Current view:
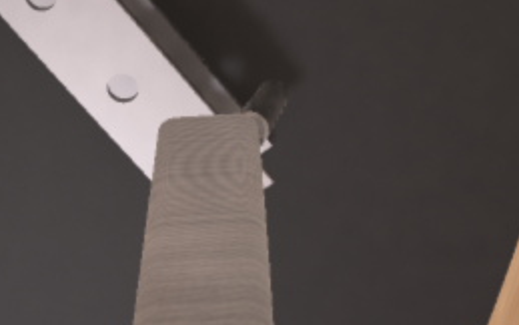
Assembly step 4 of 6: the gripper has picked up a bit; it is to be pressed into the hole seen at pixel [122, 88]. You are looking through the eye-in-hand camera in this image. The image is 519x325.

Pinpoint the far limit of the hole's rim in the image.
[122, 102]
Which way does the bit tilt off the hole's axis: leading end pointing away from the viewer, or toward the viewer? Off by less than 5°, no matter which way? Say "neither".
Away
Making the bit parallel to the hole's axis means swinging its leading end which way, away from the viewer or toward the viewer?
Toward
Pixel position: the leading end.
[273, 94]
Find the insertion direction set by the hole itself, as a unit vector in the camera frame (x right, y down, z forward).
[0.10, -0.38, 0.92]
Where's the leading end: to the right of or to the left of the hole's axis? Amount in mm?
39.0 mm right
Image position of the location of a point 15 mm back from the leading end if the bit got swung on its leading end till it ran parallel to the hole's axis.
[276, 122]
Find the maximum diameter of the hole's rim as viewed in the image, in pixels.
32
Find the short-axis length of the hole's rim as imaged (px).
29
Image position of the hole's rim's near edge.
[123, 74]
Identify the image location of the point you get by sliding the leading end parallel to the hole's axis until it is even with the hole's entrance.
[272, 74]
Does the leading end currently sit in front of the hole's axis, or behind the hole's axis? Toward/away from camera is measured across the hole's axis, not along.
In front
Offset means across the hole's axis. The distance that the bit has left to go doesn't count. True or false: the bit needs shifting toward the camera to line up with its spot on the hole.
False
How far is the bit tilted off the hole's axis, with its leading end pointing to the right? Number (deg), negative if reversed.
11
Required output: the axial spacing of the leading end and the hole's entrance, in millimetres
11.7
